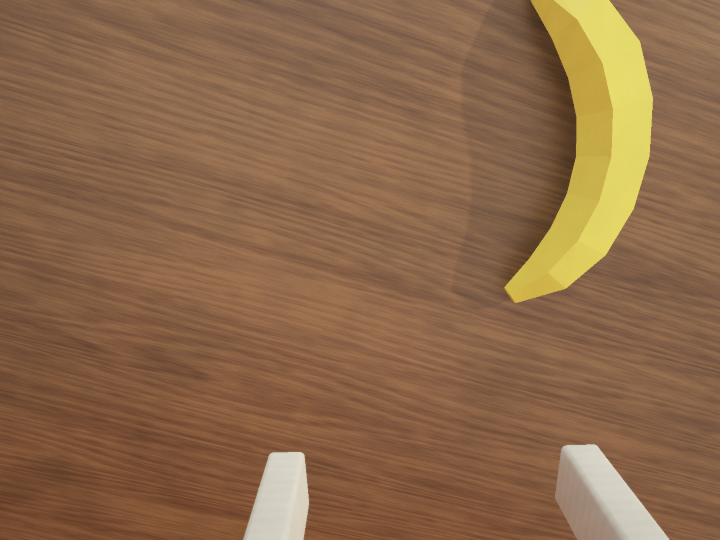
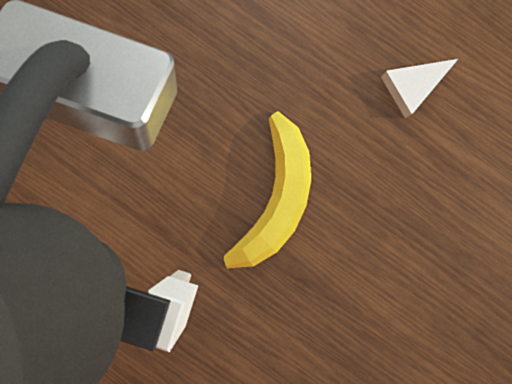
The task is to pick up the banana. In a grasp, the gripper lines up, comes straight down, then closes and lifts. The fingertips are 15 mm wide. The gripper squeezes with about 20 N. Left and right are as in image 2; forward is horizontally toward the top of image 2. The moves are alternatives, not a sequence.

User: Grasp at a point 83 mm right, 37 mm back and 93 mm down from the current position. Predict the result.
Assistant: The fingers miss it, and close on air.

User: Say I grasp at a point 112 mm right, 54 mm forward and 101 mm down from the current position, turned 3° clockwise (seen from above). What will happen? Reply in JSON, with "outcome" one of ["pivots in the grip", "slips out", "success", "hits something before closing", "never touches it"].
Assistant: {"outcome": "success"}

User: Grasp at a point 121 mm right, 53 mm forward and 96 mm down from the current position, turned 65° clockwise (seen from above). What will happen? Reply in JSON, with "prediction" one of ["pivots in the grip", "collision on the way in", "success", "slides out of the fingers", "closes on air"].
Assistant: {"prediction": "collision on the way in"}

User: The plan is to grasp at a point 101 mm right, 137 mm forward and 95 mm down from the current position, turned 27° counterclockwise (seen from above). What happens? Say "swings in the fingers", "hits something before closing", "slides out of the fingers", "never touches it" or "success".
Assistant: never touches it

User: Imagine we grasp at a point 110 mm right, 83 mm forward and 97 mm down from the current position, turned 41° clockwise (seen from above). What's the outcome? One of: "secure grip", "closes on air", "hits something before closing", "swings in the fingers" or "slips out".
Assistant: hits something before closing

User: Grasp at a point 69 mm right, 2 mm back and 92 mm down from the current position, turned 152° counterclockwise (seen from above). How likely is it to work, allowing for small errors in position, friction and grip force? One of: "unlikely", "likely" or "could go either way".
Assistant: could go either way

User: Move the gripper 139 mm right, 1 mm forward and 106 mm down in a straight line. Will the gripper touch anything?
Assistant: Yes.
